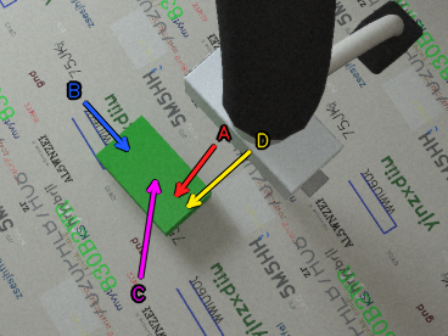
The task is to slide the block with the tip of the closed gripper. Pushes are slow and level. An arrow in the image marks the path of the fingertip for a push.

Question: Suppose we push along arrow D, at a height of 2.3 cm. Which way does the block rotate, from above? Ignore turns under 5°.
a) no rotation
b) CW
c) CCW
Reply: b
